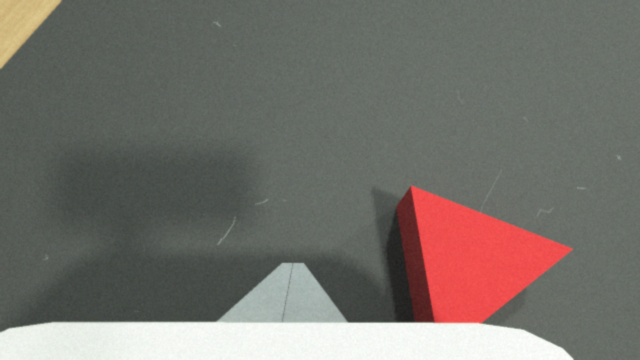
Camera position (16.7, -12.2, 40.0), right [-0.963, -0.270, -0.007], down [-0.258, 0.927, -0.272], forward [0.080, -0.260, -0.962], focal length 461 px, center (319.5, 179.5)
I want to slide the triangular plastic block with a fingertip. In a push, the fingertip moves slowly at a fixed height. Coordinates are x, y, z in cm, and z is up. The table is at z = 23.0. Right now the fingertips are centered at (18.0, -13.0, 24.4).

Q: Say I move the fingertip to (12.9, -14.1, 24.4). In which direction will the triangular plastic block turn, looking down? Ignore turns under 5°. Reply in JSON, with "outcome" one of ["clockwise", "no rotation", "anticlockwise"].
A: {"outcome": "anticlockwise"}
